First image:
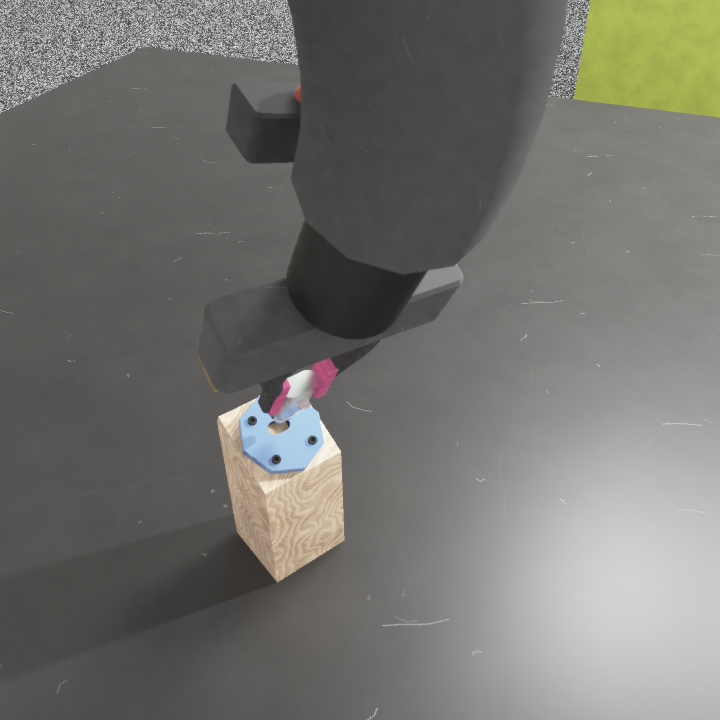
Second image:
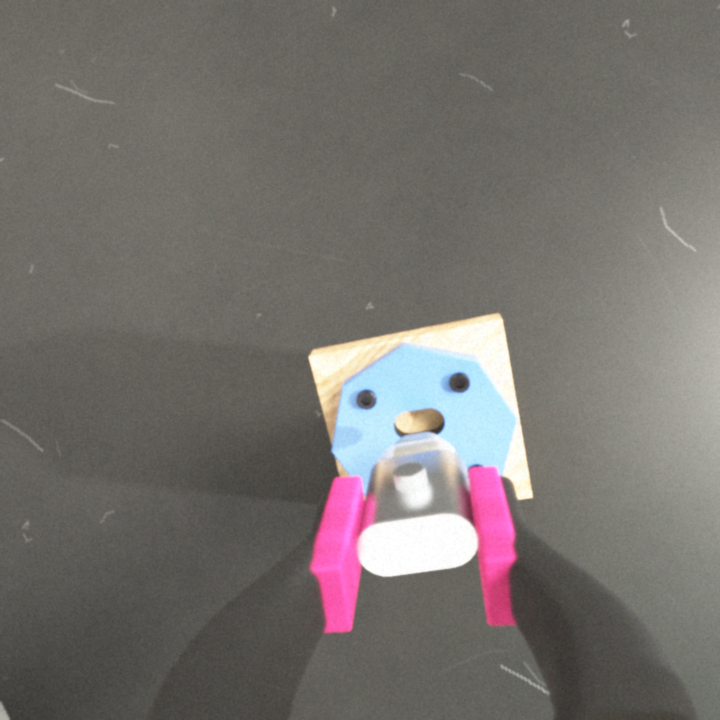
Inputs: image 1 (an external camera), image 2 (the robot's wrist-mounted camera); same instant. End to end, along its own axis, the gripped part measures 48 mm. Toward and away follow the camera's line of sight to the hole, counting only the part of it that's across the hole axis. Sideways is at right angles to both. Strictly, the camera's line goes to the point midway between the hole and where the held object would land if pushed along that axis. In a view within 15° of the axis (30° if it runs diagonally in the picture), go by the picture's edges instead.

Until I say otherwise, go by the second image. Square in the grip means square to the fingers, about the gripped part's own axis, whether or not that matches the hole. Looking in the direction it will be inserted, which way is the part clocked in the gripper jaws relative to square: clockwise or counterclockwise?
Counterclockwise

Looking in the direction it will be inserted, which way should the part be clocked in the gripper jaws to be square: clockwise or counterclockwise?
Clockwise
